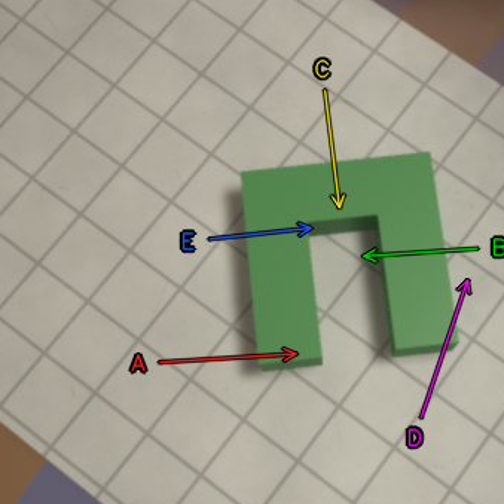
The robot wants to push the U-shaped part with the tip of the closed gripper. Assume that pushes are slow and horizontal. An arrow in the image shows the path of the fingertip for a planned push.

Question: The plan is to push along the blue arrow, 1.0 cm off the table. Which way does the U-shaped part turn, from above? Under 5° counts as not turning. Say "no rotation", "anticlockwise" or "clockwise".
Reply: clockwise

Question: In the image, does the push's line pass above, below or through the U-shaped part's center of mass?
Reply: Above it

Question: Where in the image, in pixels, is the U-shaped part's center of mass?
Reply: [345, 251]

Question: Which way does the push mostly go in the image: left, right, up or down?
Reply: right
